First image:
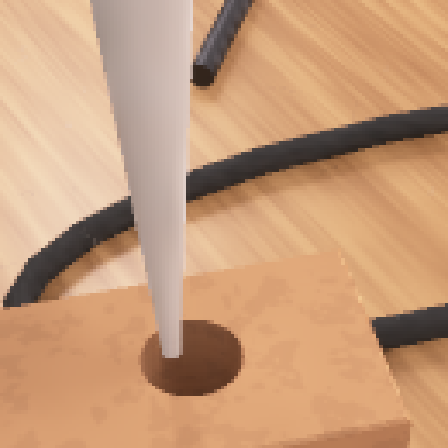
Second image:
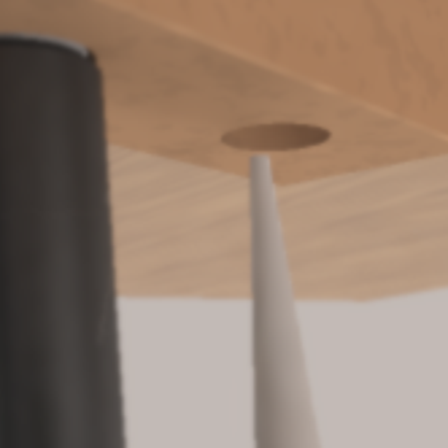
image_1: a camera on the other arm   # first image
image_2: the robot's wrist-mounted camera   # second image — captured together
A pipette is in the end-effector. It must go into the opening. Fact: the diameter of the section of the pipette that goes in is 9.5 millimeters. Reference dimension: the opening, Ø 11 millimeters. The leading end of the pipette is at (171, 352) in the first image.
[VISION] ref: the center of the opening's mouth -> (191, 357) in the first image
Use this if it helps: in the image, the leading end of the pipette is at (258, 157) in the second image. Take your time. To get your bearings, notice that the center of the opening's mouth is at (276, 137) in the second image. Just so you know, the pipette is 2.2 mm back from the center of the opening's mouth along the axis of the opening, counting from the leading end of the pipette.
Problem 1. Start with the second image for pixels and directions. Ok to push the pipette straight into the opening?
No. Swing the pipette's tail end 2.1° to the left, pivoting on its tip. Move the pipette 1.9 mm to the right and 1.4 mm away from the viewer. Then slide it straight in.
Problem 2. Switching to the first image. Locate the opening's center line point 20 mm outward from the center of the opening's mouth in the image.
(180, 215)
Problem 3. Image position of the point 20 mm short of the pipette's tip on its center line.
(158, 202)
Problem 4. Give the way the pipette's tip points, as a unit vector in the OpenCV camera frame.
[0.04, 0.73, 0.69]
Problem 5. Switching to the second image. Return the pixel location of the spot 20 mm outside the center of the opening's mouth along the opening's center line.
(288, 337)
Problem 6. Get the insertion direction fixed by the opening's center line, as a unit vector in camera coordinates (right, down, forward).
[-0.06, -1.00, -0.01]
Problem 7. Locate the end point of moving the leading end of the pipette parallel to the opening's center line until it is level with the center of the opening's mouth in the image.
(257, 135)
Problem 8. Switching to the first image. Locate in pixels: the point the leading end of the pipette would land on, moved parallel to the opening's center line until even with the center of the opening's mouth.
(172, 366)
